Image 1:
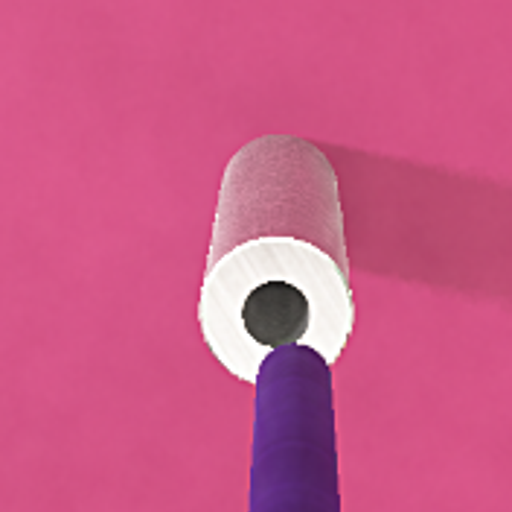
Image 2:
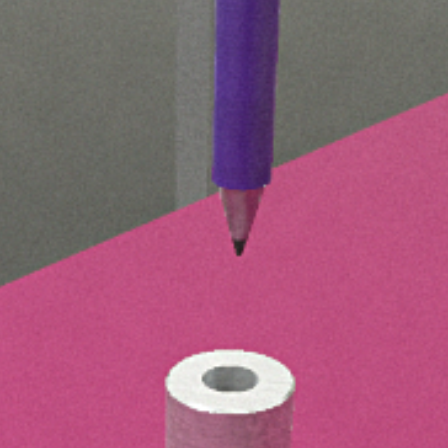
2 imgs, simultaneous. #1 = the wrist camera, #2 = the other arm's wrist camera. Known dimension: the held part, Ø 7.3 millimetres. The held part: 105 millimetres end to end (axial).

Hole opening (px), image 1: [276, 314]
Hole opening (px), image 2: [230, 378]
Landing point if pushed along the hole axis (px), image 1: [293, 306]
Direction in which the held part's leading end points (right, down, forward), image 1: [0.01, -0.38, 0.92]
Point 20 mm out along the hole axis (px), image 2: [235, 236]
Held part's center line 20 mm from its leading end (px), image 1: [294, 413]
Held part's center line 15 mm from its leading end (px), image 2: [243, 137]
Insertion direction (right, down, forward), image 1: [0.01, -0.38, 0.92]
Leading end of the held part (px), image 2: [239, 254]
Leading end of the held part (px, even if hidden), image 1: [293, 349]
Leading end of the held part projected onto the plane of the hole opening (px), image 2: [234, 371]
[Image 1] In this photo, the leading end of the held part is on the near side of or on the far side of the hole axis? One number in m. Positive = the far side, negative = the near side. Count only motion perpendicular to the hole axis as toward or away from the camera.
-0.0010
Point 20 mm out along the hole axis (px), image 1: [275, 368]
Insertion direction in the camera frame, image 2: [0.02, 0.81, 0.59]
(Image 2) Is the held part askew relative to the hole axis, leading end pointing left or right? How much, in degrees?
0 degrees
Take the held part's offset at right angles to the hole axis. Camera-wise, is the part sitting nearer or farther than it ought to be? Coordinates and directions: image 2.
farther
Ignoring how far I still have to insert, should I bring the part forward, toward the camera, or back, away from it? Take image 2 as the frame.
I should bring it forward.
